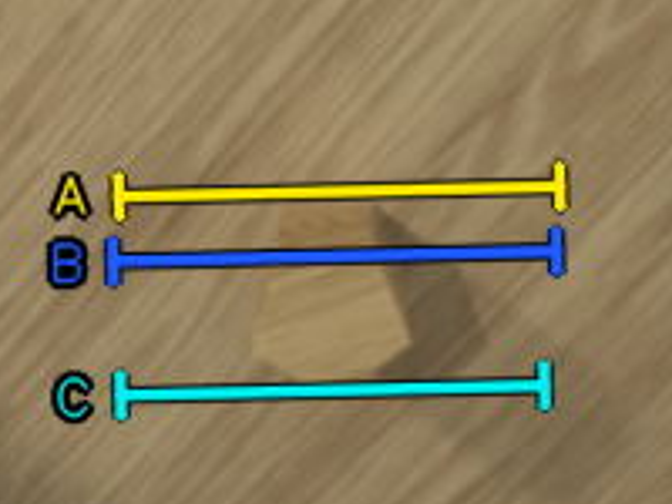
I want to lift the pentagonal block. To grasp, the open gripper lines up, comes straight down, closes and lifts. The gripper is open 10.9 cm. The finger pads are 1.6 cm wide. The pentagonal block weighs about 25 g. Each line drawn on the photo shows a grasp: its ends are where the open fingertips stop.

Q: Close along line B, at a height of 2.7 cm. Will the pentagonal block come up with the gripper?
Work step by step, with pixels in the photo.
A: Open fingertips: [113, 261] and [556, 251]
Way in: clear.
The fingers overlap it by 1.7 cm from their tips.
Width at the pads: 3.1 cm
Once gripped, the pads press on it about 20° from head-on.
Weight: about 25 g
Center of mass: [329, 289], 1.1 cm horizontally from the middle of where it's gripped
The pads can hold that.
Answer: Yes.
